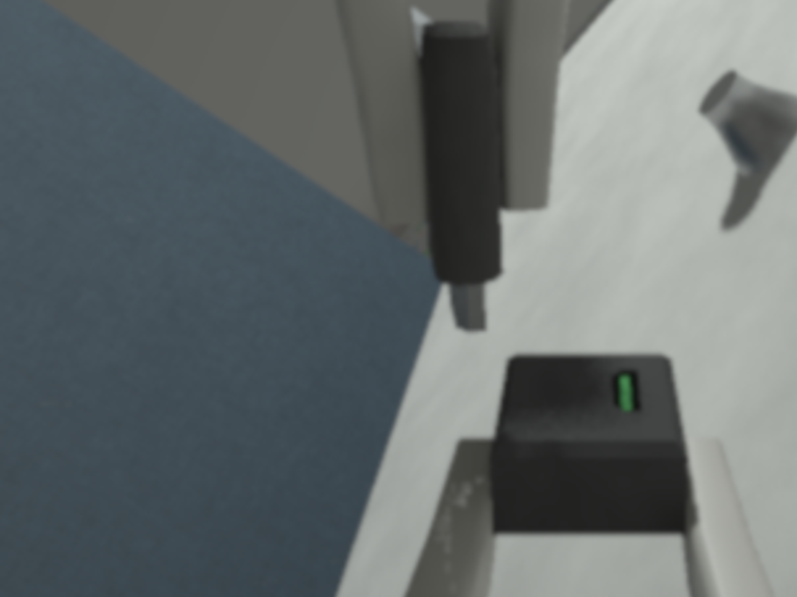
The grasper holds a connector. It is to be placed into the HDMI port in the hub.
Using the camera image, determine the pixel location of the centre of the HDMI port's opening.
(626, 389)
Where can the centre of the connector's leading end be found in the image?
(466, 314)
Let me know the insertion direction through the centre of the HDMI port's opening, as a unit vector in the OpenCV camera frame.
[0.00, 0.95, 0.30]
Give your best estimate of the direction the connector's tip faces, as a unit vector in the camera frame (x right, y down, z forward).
[0.00, 0.95, 0.30]
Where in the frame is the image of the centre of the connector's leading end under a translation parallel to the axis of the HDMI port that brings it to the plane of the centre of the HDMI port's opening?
(470, 407)
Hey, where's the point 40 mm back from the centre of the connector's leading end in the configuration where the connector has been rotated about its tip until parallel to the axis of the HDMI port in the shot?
(456, 65)
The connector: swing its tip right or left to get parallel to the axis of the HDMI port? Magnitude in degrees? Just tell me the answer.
0°
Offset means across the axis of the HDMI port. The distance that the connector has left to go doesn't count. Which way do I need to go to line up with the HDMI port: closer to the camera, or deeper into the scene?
Deeper into the scene.
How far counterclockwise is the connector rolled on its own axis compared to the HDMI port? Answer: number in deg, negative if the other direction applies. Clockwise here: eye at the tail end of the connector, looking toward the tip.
13
